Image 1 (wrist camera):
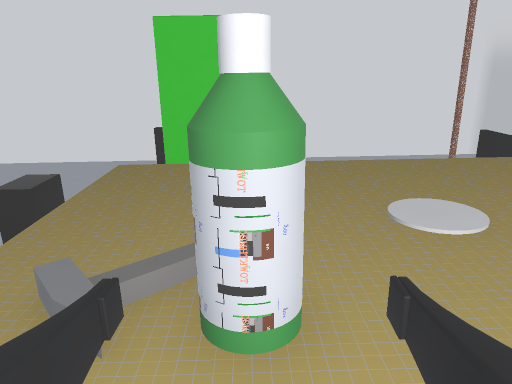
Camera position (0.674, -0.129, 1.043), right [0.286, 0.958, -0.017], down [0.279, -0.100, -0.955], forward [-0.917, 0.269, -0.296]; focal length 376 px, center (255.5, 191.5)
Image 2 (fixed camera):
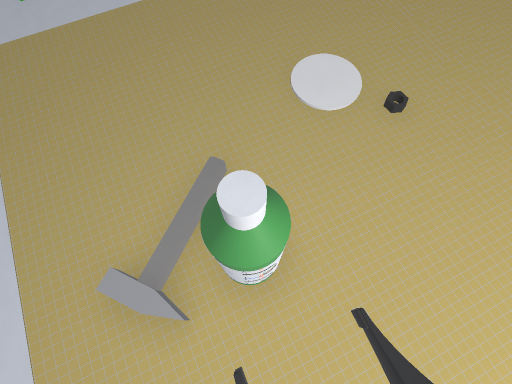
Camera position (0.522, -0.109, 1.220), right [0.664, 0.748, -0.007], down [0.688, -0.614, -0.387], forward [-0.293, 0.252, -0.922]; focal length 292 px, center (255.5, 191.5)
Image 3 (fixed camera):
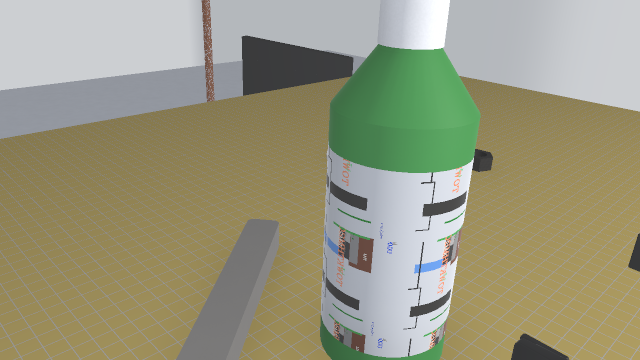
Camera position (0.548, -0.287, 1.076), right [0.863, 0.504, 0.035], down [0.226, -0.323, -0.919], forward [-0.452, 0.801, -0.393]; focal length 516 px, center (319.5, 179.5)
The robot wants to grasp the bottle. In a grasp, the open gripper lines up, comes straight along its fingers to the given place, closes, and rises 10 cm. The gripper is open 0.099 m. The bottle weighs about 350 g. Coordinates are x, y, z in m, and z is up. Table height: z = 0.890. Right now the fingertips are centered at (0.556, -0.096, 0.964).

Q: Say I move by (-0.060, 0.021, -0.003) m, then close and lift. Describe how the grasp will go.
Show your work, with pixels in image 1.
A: Open fingertips: (169, 234) and (353, 232)
Their height above the table: 0.072 m
Way in: clear.
The fingers overlap it by 0.007 m from their tips.
They meet a corner or a slope.
That's too steep for friction to hold.
Answer: It slips out as the fingers close.

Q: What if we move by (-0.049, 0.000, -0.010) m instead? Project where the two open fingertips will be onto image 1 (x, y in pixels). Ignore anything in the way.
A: (128, 262) and (326, 261)

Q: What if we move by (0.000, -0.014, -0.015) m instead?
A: (87, 336) and (352, 336)
